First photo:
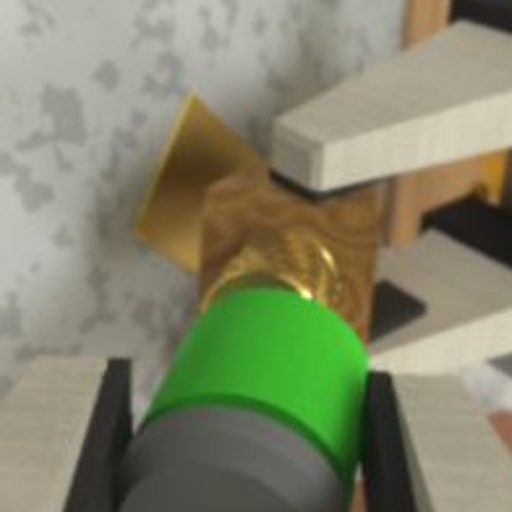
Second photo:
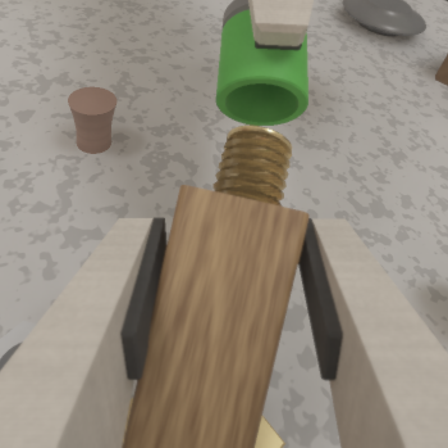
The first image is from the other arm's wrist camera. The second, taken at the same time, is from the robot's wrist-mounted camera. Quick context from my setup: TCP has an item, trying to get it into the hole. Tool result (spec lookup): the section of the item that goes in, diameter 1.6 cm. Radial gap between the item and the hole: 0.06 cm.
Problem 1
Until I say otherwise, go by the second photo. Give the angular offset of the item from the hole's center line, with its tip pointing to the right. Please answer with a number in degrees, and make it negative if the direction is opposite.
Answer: 9.8

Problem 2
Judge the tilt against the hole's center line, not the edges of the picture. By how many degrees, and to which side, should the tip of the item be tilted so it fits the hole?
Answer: 9.8° to the left

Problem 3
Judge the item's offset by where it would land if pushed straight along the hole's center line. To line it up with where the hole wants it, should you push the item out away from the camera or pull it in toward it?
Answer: Pull in

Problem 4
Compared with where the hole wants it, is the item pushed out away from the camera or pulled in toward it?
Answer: Pushed out
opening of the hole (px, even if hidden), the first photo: (275, 369)
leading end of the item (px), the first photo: (259, 328)
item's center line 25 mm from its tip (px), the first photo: (291, 265)
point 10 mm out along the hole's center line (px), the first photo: (291, 323)
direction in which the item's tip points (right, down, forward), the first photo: [-0.20, 0.23, -0.95]
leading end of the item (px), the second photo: (259, 141)
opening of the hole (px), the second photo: (261, 104)
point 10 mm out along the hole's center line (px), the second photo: (260, 142)
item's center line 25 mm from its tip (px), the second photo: (235, 246)
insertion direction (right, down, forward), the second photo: [0.06, -0.89, 0.45]
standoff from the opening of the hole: 8 mm
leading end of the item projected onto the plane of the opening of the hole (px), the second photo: (260, 112)
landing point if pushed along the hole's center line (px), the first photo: (245, 364)

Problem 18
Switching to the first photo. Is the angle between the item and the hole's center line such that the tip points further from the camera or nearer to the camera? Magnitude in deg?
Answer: 9.6 degrees nearer
